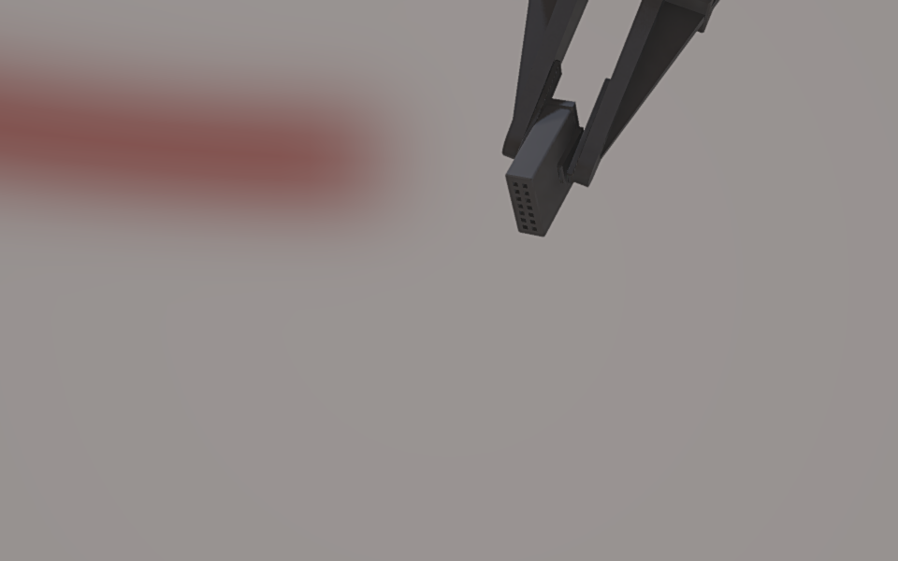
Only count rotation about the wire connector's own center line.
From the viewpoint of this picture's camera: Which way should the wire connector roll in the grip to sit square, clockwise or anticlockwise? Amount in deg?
clockwise, 18°
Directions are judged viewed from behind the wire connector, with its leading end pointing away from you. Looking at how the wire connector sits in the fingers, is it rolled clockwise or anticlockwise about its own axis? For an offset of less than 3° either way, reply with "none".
clockwise
